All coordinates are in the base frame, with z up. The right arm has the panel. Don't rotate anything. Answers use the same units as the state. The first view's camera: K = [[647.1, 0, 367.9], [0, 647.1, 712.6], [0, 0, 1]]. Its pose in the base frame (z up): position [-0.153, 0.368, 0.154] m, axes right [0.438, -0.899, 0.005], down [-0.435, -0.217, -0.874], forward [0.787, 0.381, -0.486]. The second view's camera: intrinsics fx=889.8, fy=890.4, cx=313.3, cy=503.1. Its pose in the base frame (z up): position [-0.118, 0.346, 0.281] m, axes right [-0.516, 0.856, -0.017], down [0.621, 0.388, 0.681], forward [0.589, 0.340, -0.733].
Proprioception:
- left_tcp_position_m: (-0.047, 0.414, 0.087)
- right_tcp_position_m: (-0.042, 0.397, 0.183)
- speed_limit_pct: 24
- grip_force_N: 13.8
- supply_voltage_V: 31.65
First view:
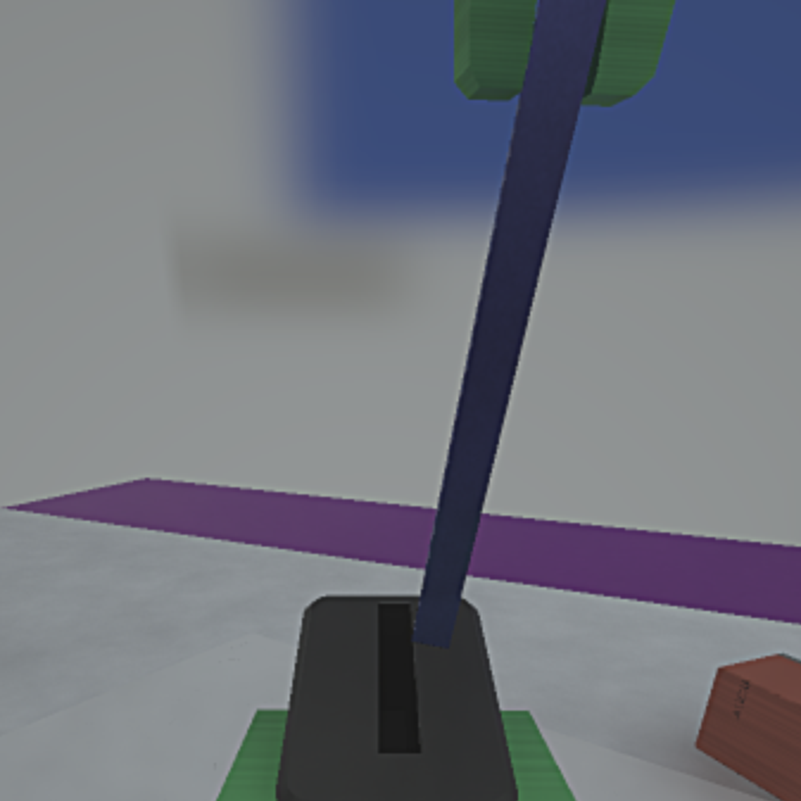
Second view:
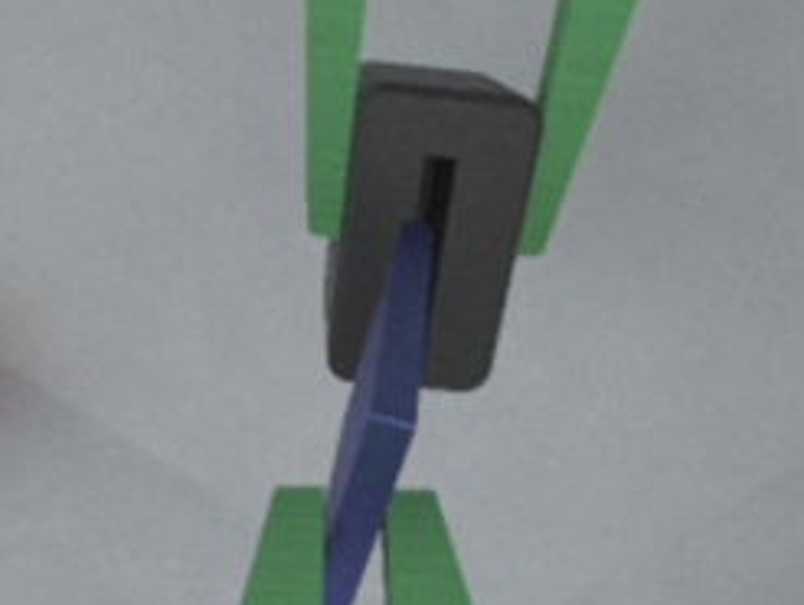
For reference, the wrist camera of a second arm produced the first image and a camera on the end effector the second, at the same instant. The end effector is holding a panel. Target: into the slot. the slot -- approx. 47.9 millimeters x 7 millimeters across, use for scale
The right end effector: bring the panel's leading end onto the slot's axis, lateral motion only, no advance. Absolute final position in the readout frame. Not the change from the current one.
(-0.054, 0.400, 0.181)
